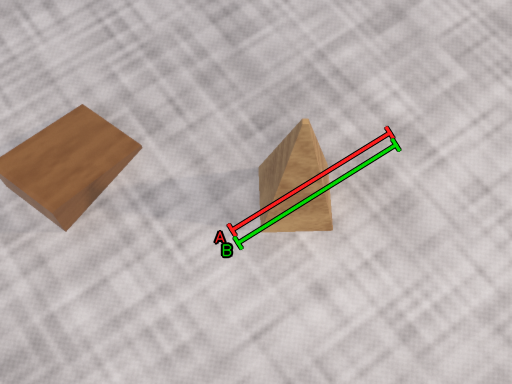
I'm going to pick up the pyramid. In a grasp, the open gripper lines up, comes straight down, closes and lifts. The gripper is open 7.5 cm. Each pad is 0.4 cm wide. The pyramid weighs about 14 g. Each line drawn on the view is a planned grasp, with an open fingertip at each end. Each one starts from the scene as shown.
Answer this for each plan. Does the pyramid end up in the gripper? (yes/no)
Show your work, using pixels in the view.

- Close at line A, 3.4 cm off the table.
Open fingertips: (232, 230) and (389, 132)
Way in: clear.
The fingers overlap it by 1.7 cm from their tips.
They meet a corner or a slope.
That's too steep for friction to hold.
Answer: no

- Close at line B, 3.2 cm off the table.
Open fingertips: (238, 243) and (395, 144)
Way in: clear.
The fingers overlap it by 0.1 cm from their tips.
They meet a corner or a slope.
That's too steep for friction to hold.
Answer: no
